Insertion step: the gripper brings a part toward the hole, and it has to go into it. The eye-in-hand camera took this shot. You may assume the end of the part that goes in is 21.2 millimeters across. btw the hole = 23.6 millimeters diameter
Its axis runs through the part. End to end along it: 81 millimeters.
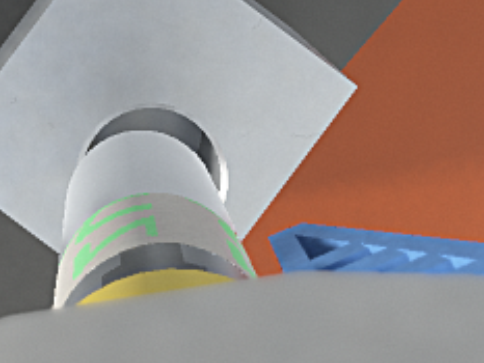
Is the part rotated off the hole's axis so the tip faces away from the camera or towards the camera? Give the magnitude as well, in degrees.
away, 4°
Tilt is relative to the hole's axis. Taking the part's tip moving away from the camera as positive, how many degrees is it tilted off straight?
4°
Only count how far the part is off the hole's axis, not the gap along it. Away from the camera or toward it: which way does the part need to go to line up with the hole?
away
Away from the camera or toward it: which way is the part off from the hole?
toward
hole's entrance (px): (151, 179)
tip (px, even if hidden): (141, 204)
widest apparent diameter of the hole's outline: 140 px
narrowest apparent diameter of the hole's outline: 139 px
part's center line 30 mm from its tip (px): (150, 266)
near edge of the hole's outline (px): (140, 109)
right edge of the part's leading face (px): (207, 194)
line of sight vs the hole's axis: 16°
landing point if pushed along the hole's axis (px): (133, 148)
